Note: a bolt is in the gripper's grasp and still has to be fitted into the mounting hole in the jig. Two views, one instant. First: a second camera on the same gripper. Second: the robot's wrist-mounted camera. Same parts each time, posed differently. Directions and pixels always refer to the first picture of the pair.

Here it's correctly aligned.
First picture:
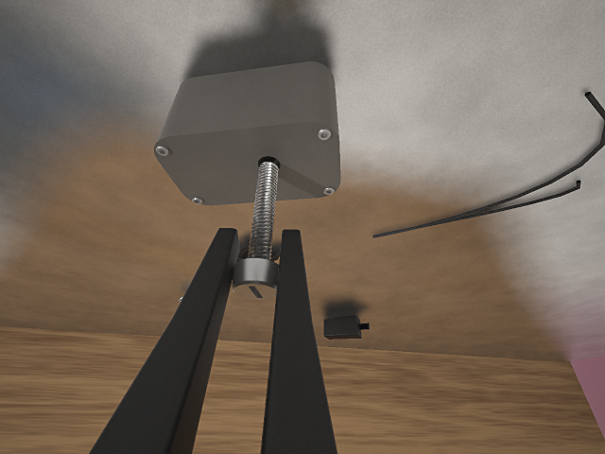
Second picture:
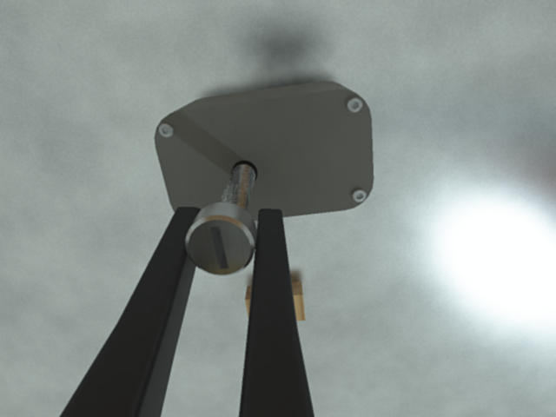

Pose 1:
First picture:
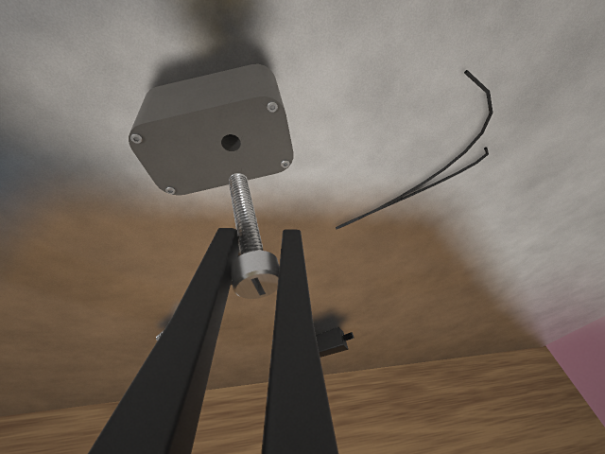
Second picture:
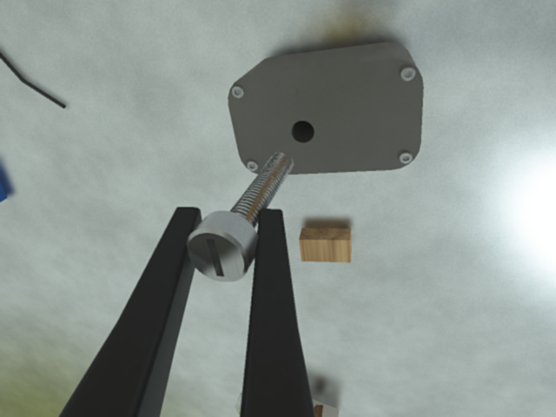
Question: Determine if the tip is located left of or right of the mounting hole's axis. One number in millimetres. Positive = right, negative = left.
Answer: 2.5

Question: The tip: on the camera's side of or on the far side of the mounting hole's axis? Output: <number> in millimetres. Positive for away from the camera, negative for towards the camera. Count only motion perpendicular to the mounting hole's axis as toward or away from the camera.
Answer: -0.4

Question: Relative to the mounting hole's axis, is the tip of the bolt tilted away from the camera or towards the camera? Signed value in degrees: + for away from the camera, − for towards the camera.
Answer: 1
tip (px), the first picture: (237, 180)
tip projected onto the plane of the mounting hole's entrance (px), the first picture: (236, 142)
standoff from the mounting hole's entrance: 29.5 mm

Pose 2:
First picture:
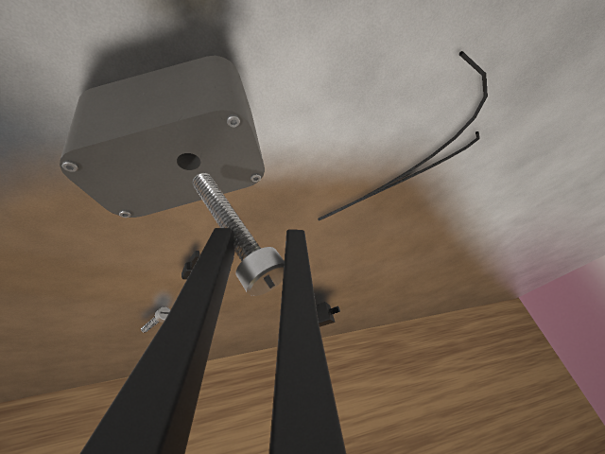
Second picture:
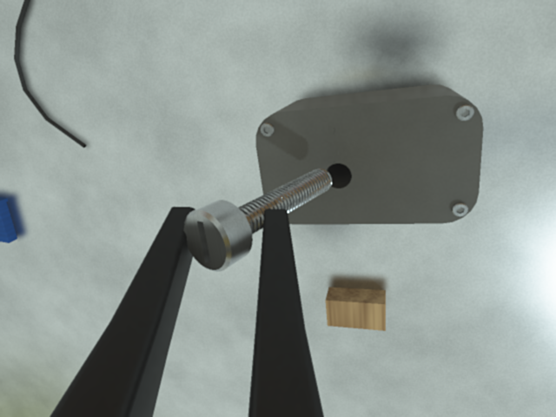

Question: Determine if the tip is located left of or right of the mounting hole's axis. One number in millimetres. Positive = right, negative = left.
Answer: 4.5

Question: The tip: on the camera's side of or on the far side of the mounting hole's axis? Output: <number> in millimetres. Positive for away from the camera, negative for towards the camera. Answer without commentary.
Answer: 0.4

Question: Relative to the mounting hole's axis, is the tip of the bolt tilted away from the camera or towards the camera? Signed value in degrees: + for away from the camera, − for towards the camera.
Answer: 6
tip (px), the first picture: (201, 180)
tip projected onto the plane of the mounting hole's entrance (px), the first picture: (200, 163)
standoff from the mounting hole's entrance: 9.9 mm
